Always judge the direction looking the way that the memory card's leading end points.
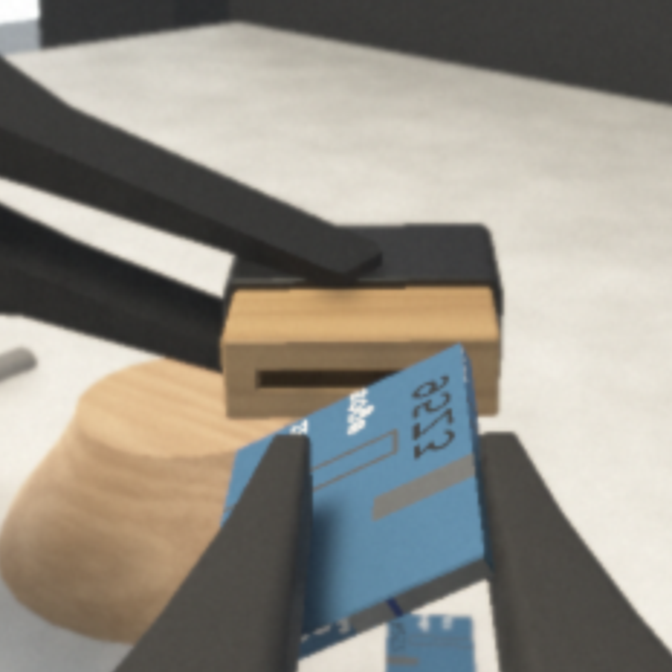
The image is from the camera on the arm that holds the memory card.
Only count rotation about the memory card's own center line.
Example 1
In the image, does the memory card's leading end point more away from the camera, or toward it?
Away
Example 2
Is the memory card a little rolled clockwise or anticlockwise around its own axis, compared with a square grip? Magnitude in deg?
28° anticlockwise
